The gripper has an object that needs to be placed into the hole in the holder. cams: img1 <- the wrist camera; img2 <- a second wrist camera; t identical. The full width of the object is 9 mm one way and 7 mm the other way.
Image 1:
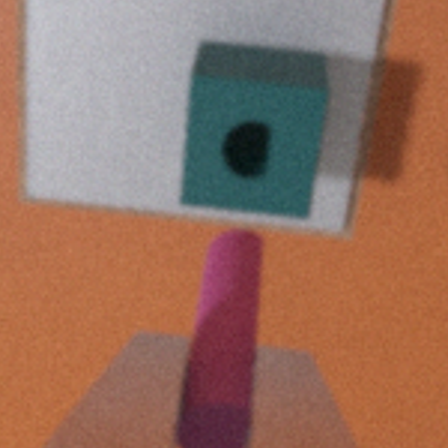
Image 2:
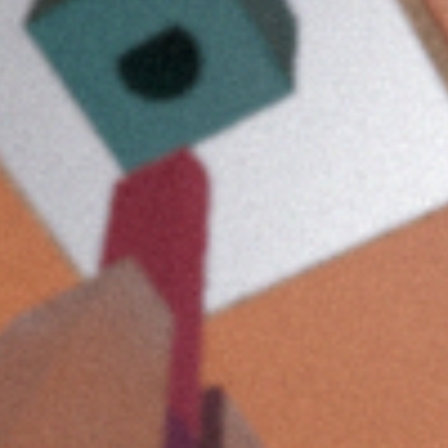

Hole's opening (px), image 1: (251, 150)
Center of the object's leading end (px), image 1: (240, 259)
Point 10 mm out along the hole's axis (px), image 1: (249, 173)
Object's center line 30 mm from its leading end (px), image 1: (225, 390)
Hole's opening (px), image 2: (158, 61)
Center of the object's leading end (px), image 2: (162, 186)
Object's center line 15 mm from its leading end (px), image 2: (151, 273)
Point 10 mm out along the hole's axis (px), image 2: (149, 101)
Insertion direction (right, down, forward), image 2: [0.13, -0.57, 0.81]
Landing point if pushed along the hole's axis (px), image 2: (189, 46)
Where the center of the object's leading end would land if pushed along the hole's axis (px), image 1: (247, 172)
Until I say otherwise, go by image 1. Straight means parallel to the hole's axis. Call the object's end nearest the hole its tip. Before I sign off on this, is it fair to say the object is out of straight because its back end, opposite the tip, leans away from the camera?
Yes
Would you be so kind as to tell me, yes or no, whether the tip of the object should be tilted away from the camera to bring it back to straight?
Yes
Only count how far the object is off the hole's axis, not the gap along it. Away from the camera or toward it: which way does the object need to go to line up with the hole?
toward
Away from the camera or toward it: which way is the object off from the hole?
away
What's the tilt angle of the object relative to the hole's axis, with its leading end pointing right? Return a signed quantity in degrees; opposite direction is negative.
0.5
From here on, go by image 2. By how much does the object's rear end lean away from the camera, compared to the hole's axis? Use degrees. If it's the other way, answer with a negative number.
-1.1
